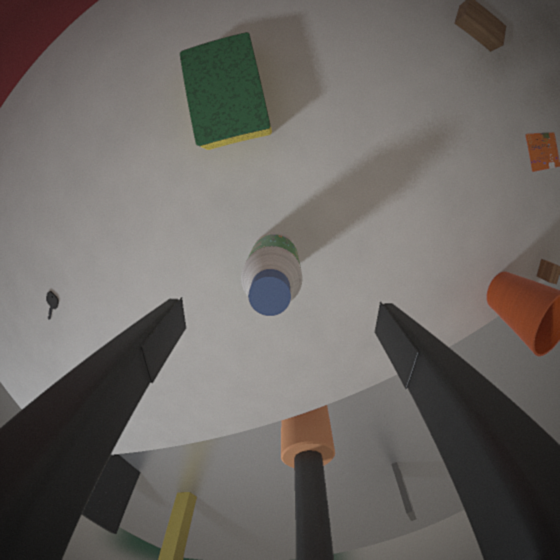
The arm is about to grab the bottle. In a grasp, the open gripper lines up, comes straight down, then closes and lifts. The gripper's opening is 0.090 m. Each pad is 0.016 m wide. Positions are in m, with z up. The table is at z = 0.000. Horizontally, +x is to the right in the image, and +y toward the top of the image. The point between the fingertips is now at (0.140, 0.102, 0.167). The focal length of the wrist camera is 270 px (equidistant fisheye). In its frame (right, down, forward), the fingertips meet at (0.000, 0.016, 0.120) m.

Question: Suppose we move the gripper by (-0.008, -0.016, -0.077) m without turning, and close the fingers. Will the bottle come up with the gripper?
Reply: Yes.

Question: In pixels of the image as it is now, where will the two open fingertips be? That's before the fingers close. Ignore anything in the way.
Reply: (211, 286) and (332, 289)

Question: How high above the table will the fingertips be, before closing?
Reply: 0.090 m

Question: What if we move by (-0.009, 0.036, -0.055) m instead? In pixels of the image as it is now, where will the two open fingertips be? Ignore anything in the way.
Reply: (195, 221) and (340, 223)
